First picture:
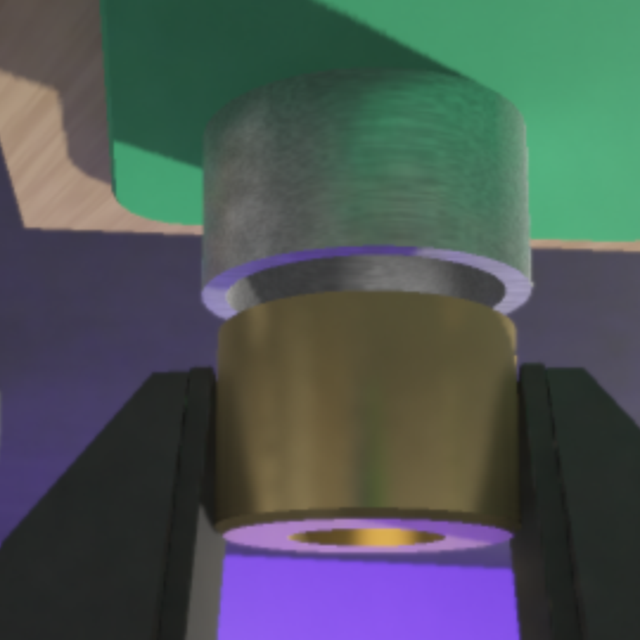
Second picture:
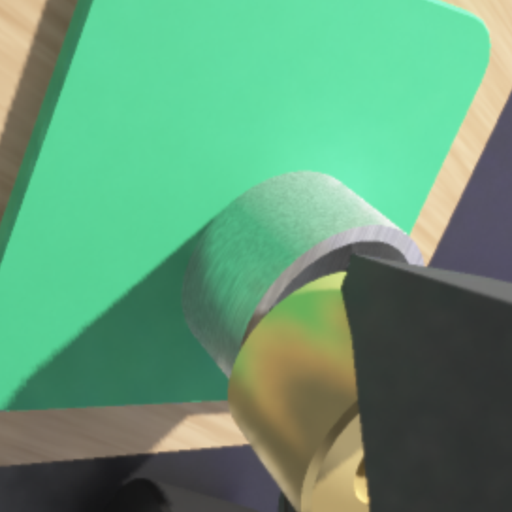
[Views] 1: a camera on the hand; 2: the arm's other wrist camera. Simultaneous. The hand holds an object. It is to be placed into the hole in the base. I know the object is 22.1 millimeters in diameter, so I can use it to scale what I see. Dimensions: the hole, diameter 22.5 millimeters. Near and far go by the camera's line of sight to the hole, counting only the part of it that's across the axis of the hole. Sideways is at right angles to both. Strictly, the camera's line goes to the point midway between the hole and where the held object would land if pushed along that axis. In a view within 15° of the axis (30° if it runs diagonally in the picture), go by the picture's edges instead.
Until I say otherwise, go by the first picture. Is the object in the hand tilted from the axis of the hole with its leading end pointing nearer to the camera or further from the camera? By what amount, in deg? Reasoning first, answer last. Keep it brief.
If it were straight, the object would be seen about 76° from end-on
It's seen about 74° from end-on
Its back end leans 76 - 74 = 2° nearer to the camera, so its leading end points further from the camera
Answer: further, 2°
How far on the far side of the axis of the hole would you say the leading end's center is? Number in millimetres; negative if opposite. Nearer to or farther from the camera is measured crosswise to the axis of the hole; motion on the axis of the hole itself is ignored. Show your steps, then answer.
The first picture: leading end at (365, 337), hole at (365, 298)
The second picture: leading end at (319, 359), hole at (337, 325)
Let g be the gap along the axis, d the offset away from the first picture's camera, and s the offset to the right in the first picture
s ≈ 0.0 mm
In the first picture it looks 2.9 mm out along the axis: 0.96 g + 0.28 d = 2.9
In the second picture it looks 3.9 mm across the axis (down is positive): -0.65 d - 0.76 s = 3.9
Solving: g = 4.8 mm, d = -6.0 mm
Answer: -6.0
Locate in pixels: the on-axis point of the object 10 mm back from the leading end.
(366, 469)
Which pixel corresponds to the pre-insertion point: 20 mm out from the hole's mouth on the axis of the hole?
(368, 546)
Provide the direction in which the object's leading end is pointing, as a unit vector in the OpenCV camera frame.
[0.01, -0.98, 0.19]
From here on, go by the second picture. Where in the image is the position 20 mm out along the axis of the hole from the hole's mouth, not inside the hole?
(454, 441)
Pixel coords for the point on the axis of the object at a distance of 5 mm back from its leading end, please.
(345, 389)
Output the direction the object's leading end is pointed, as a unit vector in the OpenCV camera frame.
[-0.51, -0.43, 0.74]
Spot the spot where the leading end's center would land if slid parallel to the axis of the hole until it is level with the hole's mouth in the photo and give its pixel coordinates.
(295, 333)
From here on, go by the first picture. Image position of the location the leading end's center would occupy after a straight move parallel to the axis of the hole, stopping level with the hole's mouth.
(364, 276)
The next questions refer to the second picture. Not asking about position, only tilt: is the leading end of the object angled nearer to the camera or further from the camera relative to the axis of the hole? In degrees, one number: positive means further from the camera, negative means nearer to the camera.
1
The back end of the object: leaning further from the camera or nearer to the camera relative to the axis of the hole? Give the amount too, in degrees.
nearer, 1°
